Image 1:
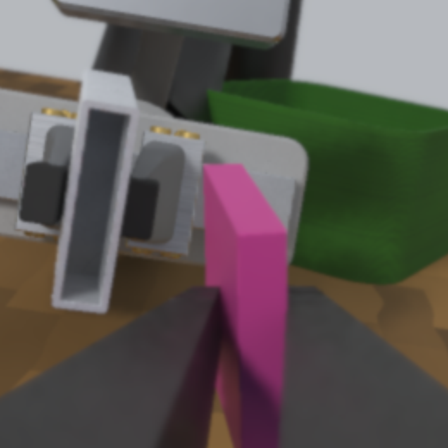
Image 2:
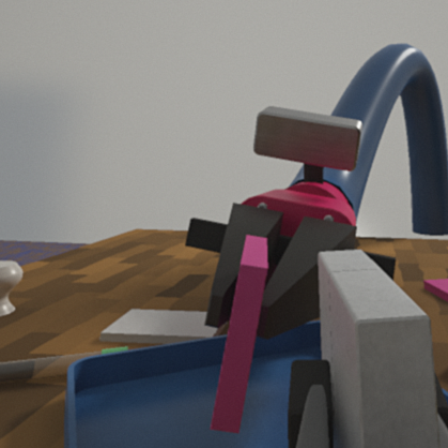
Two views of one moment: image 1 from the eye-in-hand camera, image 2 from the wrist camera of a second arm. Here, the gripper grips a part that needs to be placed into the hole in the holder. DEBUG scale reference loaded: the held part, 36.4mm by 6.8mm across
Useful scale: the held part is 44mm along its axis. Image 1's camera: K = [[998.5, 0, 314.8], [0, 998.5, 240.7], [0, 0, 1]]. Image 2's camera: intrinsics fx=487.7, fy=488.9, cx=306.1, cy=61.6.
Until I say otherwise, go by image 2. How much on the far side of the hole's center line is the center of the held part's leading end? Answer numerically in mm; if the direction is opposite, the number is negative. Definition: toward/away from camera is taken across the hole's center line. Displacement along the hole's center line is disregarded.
0.3
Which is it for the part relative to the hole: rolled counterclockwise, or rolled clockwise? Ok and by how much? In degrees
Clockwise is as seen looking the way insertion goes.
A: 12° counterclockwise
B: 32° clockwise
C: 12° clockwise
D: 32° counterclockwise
A
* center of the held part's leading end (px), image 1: [224, 263]
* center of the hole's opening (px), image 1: [95, 209]
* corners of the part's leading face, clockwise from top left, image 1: [202, 164], [241, 163], [244, 355], [208, 358]
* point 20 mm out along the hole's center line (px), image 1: [95, 240]
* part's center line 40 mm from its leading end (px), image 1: [259, 348]
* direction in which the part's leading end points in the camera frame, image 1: [-0.21, -0.28, 0.94]
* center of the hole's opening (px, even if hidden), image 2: [345, 347]
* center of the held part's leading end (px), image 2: [239, 346]
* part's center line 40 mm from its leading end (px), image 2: [245, 297]
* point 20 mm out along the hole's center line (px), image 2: [332, 317]
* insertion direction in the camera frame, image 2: [0.09, -0.18, -0.98]
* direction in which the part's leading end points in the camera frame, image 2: [0.09, -0.18, -0.98]
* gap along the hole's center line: 13.3 mm
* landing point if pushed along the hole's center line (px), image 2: [236, 371]
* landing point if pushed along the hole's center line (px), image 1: [215, 242]
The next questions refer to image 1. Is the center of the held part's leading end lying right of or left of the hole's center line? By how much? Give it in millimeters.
right, 20.6 mm
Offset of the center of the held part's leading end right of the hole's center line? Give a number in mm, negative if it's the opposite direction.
20.6
